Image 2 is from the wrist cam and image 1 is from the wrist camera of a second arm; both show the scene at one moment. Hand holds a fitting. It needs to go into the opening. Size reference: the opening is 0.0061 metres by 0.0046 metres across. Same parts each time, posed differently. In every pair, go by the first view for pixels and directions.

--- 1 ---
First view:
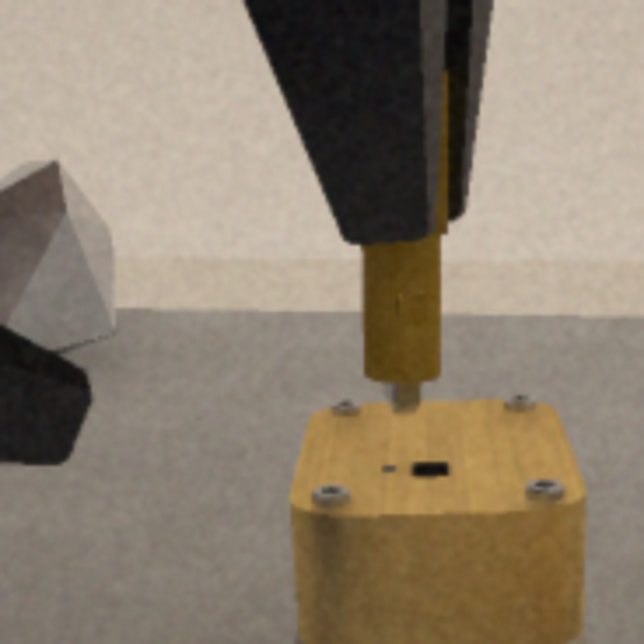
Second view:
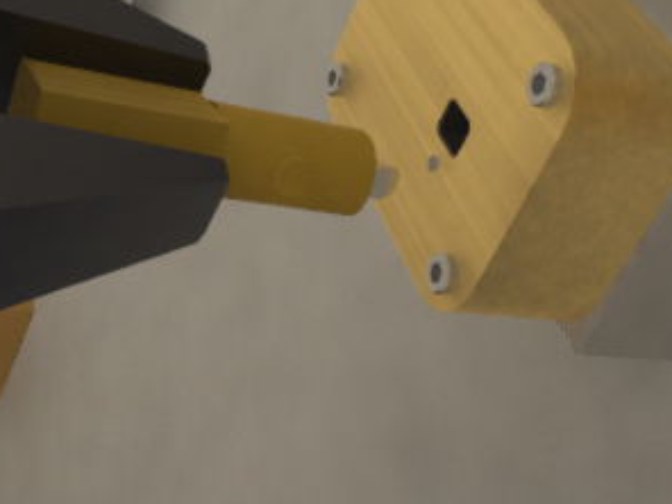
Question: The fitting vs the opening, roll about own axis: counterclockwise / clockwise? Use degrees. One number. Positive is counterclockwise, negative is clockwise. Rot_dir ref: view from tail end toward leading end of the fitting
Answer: +16

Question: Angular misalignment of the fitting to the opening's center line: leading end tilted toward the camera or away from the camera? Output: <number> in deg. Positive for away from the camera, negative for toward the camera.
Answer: 0

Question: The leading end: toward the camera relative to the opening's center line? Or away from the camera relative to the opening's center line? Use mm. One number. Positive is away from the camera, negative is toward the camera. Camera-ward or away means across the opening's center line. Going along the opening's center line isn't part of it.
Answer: -7.8

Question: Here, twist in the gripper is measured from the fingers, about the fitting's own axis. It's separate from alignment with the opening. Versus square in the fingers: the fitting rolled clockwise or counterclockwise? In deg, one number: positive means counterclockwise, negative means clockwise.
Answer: +31

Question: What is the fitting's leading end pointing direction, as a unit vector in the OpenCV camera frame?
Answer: [0.00, 0.92, 0.39]

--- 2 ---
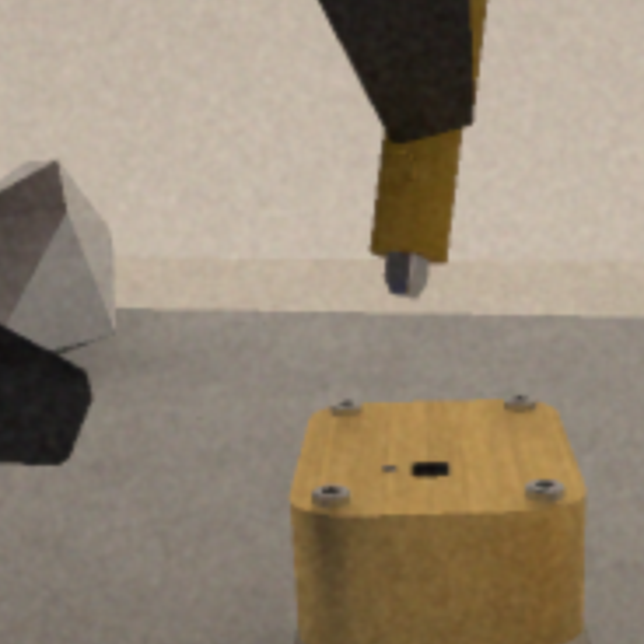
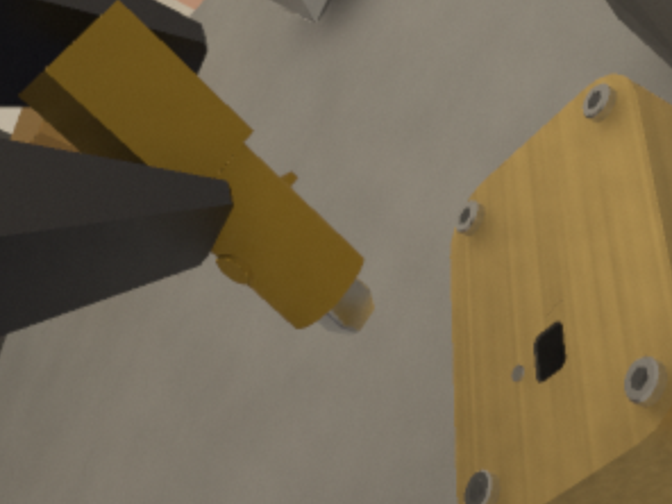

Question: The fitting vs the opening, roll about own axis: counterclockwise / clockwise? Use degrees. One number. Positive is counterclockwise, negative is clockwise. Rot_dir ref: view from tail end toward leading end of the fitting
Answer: -25

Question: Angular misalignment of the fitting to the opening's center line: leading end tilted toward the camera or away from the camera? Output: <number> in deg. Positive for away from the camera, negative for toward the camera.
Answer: -18

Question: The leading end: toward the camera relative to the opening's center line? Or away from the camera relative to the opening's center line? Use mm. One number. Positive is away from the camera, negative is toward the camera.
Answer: -4.3

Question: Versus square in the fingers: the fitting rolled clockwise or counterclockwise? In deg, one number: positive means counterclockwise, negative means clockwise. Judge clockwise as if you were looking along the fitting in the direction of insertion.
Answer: -30

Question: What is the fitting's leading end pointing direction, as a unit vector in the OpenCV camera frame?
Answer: [-0.12, 0.99, 0.09]

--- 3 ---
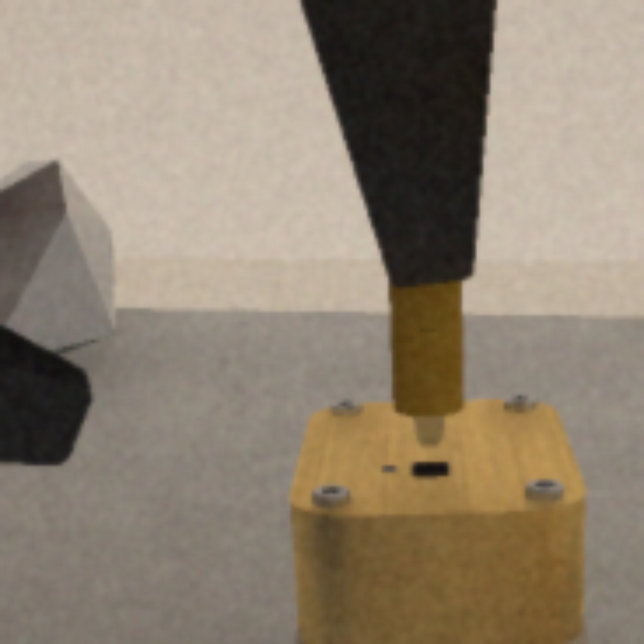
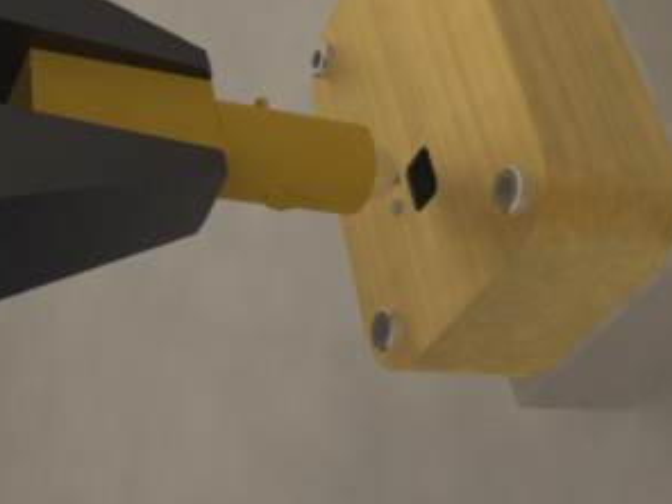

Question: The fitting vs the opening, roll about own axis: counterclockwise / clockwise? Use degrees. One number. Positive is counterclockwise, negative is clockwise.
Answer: 0

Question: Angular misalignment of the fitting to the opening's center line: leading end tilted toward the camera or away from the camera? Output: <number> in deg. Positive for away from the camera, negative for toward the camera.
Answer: 0

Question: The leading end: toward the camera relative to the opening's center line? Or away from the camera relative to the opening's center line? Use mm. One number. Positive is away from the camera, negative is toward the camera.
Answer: 0.0

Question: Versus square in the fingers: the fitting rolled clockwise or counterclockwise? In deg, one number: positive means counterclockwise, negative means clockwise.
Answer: 0

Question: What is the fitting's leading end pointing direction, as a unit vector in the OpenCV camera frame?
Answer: [0.03, 0.92, 0.39]

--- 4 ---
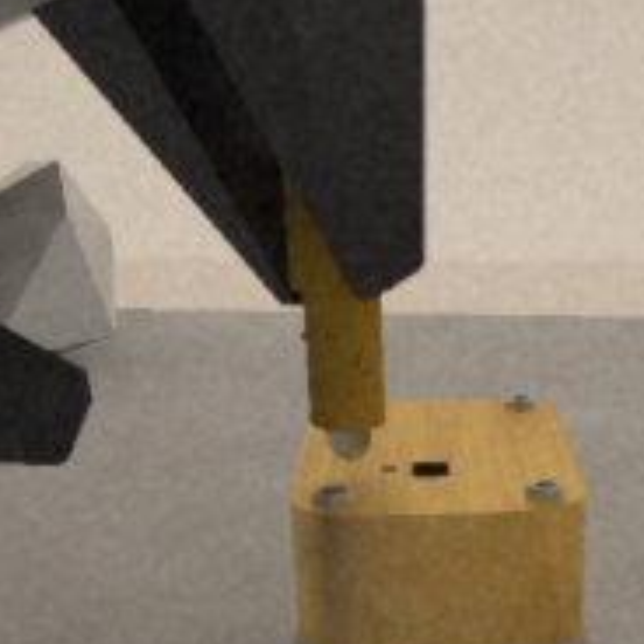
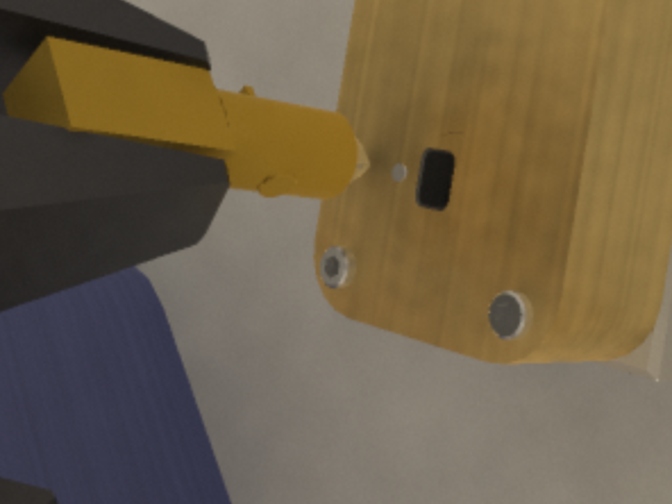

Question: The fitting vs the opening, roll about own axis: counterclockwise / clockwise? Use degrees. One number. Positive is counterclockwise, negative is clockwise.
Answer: +42

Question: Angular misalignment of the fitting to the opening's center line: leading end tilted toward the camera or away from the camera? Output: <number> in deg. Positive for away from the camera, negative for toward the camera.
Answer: 0

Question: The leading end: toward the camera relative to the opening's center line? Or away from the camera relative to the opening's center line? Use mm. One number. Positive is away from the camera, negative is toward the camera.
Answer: +0.9

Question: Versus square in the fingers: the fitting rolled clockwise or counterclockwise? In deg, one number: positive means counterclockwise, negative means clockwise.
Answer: 0

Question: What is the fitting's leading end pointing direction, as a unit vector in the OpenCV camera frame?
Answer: [0.03, 0.92, 0.38]

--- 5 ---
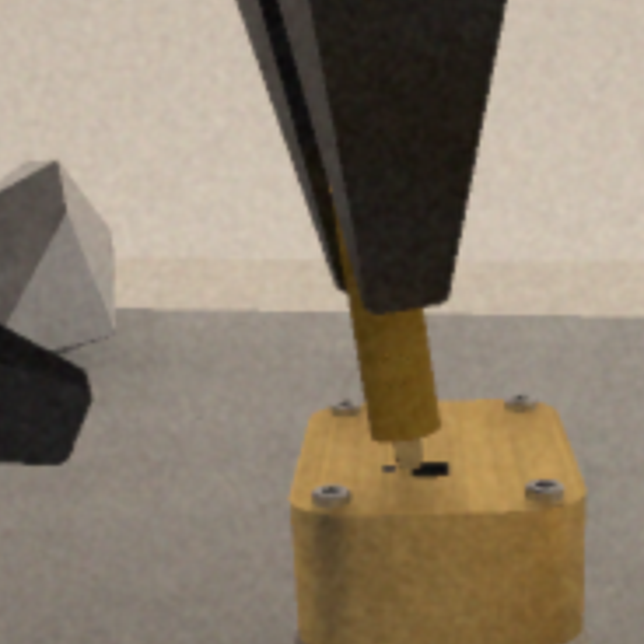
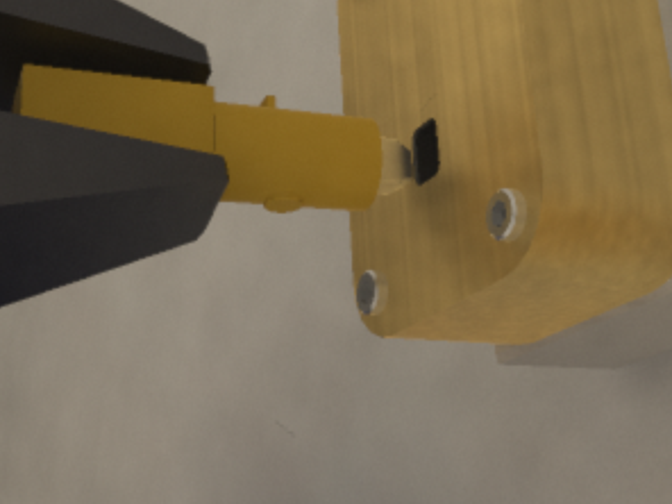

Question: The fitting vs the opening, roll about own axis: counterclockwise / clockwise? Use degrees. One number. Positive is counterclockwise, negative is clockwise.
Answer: +1

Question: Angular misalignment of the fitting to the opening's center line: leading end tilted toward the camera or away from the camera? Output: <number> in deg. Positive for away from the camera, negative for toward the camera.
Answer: 0

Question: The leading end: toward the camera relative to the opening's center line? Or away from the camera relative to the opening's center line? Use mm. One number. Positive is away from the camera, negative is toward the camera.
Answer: -1.1

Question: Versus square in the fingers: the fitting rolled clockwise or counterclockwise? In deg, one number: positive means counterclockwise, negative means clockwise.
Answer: -16

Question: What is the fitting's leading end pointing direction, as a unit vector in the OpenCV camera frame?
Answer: [0.15, 0.91, 0.38]

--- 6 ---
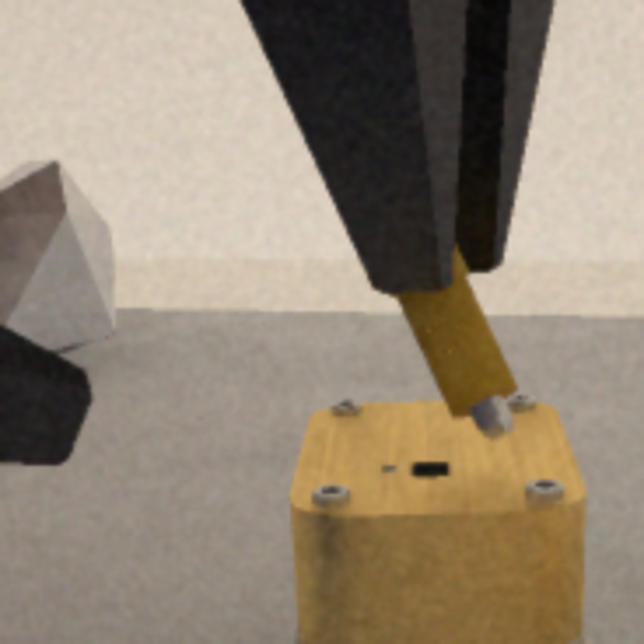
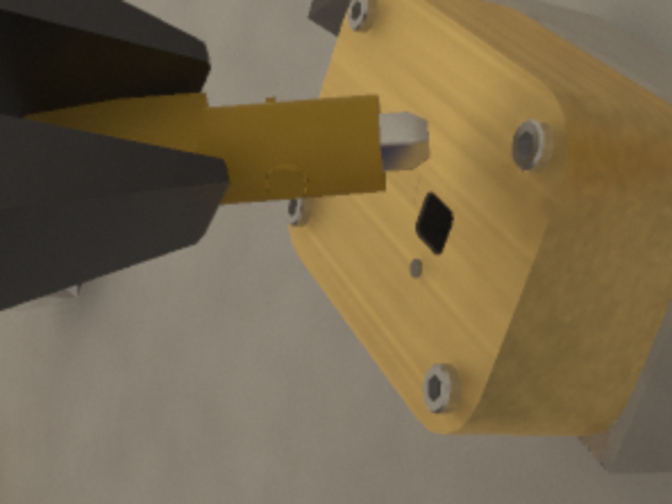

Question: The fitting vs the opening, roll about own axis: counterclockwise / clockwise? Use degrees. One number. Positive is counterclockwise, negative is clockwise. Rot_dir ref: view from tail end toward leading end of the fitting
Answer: -16

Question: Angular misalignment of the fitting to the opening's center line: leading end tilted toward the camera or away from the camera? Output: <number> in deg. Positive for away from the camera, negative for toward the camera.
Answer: -25

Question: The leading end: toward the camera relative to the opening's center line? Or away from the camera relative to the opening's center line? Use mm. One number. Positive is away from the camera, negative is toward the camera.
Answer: -0.5

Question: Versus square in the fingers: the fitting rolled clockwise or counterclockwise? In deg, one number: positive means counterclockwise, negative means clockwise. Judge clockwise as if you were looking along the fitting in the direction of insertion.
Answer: +15

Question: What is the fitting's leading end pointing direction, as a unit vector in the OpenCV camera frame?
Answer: [0.42, 0.91, -0.05]
